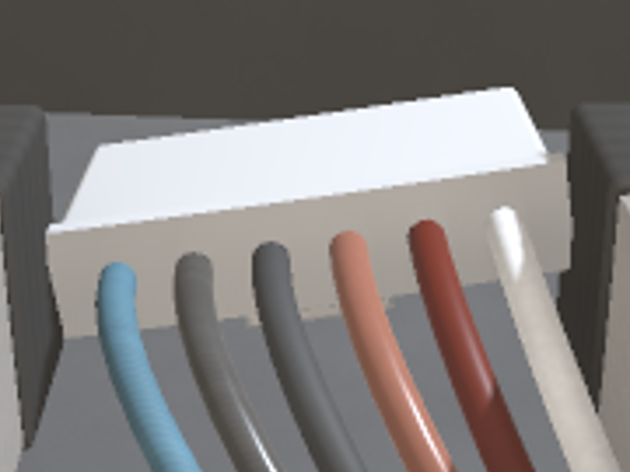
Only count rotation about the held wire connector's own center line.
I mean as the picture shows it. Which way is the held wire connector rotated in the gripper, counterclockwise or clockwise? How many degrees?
8° counterclockwise
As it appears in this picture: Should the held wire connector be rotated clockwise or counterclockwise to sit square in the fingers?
clockwise
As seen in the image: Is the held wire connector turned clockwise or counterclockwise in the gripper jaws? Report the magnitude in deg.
8° counterclockwise
